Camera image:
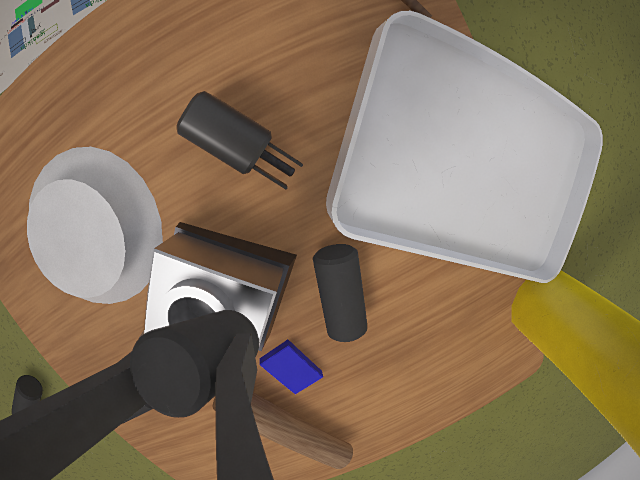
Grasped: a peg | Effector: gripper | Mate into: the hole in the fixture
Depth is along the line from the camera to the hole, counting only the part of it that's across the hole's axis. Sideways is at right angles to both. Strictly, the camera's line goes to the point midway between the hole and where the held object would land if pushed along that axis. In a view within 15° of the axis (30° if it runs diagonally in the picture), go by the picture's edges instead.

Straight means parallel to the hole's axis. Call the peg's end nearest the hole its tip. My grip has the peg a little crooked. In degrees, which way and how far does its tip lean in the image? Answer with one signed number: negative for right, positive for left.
-15°
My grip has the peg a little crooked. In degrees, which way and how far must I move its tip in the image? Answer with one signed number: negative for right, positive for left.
15°
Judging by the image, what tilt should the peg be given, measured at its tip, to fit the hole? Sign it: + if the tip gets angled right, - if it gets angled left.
-15°
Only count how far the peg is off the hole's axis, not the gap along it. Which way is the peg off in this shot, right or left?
It's off to the right.
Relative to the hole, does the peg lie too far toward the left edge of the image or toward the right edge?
It lies too far toward the right edge.
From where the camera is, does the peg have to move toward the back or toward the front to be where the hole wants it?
back
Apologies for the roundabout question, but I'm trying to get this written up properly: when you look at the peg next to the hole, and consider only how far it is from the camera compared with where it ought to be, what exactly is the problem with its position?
It's too close to the camera
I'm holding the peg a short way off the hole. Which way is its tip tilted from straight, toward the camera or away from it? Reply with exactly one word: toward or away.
away
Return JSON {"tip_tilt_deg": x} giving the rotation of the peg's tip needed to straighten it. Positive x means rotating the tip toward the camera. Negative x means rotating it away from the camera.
{"tip_tilt_deg": 17}
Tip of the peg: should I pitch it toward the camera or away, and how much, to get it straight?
Toward, 17°
